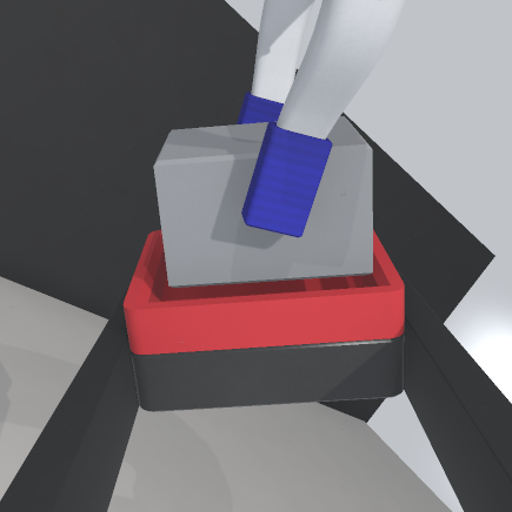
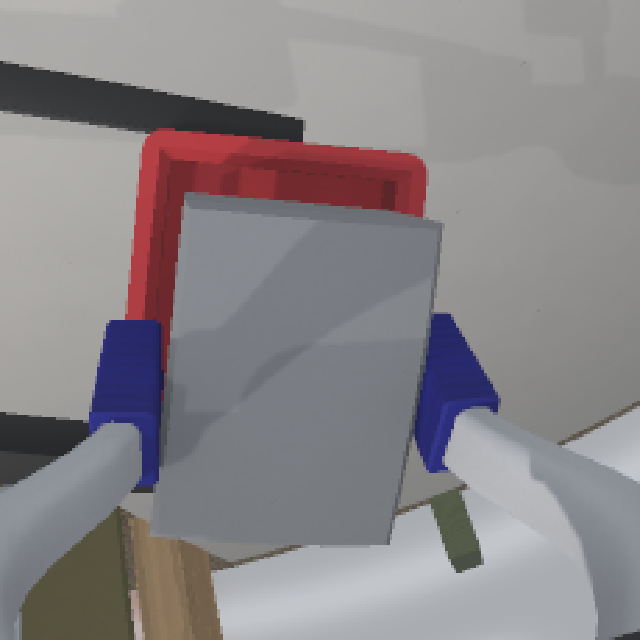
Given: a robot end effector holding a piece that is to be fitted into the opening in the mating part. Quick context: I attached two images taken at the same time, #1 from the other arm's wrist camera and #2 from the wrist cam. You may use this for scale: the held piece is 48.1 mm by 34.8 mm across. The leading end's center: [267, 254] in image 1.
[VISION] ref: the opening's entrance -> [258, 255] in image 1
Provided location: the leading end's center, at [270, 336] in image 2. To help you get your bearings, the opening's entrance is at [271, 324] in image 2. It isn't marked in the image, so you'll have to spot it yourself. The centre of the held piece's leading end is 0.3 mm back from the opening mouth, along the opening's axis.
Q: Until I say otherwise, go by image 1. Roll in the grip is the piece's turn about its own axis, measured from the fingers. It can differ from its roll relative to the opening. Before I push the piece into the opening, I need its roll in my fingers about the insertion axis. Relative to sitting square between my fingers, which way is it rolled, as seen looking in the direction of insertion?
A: Clockwise
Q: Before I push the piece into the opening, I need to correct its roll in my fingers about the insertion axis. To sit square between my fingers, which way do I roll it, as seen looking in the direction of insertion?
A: Counterclockwise
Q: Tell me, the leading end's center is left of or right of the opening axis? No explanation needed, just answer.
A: right
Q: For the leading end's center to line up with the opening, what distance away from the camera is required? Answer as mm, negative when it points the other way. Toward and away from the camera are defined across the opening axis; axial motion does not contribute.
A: 0.0
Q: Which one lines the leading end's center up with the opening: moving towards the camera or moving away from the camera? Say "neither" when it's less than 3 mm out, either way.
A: neither
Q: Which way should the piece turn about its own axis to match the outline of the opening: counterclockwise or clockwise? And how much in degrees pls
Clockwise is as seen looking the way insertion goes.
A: 0 degrees
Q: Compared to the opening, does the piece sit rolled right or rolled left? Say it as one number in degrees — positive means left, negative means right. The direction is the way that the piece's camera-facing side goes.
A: 0
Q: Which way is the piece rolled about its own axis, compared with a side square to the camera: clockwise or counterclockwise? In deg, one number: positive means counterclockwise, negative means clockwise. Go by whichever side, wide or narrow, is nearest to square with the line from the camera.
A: 1
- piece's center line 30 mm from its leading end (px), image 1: [259, 142]
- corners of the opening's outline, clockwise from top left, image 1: [164, 235], [350, 220], [379, 282], [145, 299]
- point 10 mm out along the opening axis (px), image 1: [255, 220]
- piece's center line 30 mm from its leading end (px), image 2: [296, 389]
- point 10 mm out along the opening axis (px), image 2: [279, 337]
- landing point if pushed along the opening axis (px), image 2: [269, 336]
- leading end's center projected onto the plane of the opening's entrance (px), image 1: [267, 255]
